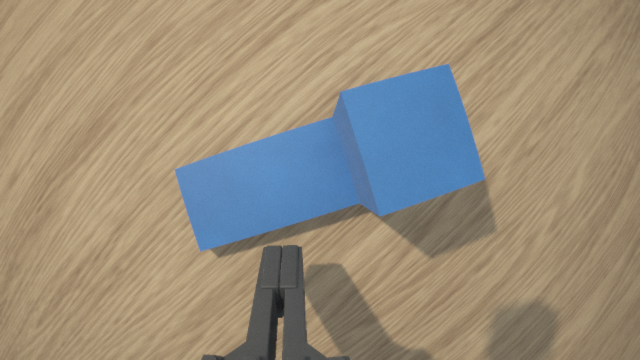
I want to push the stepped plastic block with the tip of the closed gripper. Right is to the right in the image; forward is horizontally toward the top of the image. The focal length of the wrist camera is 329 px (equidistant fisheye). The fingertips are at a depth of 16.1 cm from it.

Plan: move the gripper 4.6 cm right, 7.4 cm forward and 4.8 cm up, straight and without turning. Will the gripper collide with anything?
Yes.

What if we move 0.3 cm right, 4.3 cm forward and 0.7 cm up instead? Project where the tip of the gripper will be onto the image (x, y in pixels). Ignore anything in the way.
(288, 175)

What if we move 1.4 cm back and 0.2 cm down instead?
(285, 286)

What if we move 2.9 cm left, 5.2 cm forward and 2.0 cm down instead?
(235, 159)

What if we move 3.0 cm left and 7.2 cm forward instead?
(224, 119)

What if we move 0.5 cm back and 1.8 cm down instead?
(287, 262)

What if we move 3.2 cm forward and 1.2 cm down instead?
(285, 197)
